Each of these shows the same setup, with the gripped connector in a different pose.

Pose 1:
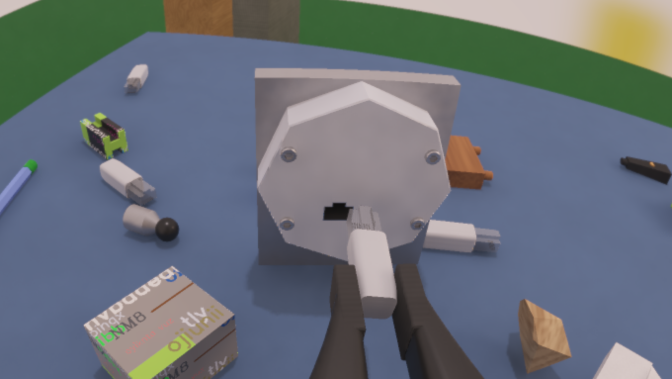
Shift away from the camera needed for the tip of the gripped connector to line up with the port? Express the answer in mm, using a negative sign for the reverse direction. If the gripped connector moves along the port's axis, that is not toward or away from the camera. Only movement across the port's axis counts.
3.6
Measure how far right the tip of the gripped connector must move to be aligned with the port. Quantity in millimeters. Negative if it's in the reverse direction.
-9.4
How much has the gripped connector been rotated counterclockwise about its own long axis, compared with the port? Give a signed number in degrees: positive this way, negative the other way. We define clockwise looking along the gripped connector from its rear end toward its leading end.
-6
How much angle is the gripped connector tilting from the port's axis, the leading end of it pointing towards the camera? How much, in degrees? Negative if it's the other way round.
-1
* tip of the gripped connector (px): (362, 216)
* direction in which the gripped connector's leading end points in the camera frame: [0.04, -0.64, 0.77]
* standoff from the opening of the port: 9.3 mm

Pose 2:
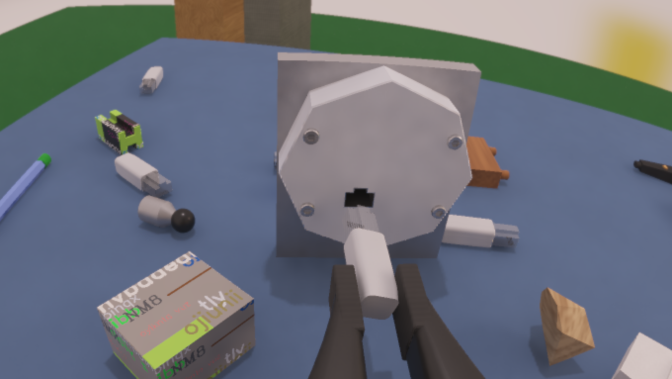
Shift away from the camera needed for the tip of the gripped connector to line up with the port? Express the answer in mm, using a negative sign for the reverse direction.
-0.6
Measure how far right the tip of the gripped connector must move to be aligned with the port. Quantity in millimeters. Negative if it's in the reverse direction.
1.9
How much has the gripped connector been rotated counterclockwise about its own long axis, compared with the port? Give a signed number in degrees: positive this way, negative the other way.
-16
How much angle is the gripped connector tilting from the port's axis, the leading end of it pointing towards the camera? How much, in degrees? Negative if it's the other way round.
2
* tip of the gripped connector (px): (358, 216)
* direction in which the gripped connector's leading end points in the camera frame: [0.00, -0.64, 0.77]
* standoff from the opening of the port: 10.1 mm

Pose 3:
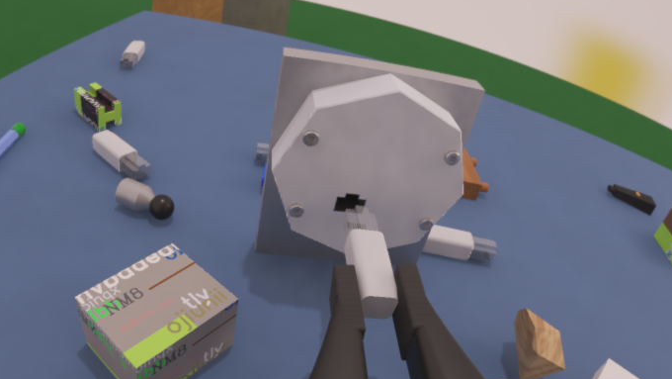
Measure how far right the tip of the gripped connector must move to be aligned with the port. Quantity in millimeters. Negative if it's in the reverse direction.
-2.4
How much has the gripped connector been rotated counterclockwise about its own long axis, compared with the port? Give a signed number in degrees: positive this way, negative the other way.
-1
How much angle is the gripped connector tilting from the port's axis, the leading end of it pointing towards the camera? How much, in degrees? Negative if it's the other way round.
0
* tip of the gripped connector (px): (358, 216)
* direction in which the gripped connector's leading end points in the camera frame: [0.00, -0.64, 0.77]
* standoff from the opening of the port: 7.3 mm

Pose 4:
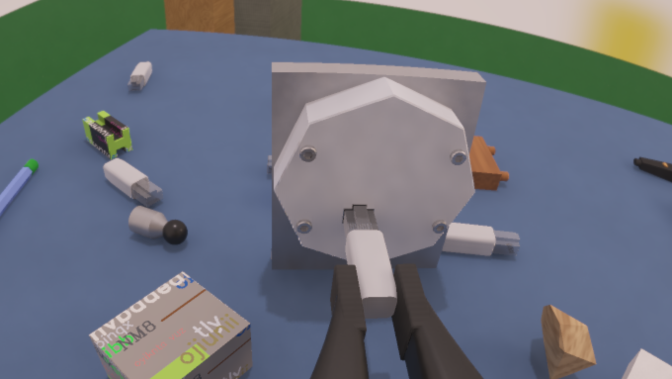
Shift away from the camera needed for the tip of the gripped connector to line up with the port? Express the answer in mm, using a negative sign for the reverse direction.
0.0
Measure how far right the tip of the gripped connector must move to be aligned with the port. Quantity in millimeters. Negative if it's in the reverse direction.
0.0
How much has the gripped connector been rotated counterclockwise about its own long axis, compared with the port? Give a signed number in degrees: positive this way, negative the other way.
0
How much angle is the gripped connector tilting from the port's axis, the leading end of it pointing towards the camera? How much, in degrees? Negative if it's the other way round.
0
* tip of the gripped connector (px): (358, 216)
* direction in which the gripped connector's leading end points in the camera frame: [0.00, -0.64, 0.77]
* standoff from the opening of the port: 0.1 mm

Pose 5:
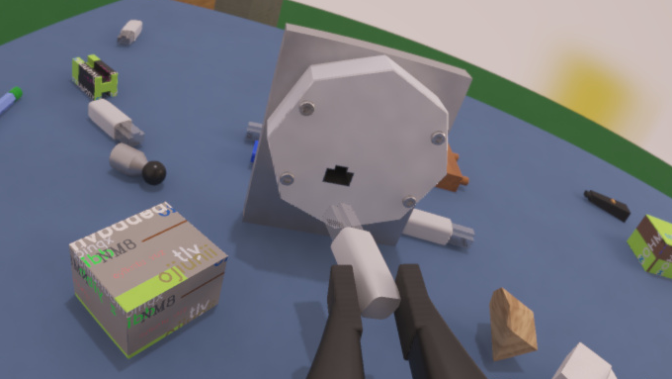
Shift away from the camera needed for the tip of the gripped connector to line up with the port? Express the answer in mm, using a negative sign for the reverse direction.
-0.8
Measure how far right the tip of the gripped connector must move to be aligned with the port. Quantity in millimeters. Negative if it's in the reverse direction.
2.8
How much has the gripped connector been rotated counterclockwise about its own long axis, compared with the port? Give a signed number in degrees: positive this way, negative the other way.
-14
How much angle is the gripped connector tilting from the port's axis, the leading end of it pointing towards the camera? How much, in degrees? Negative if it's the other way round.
6
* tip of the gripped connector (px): (338, 213)
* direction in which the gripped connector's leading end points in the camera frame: [-0.21, -0.67, 0.71]
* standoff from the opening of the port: 23.3 mm
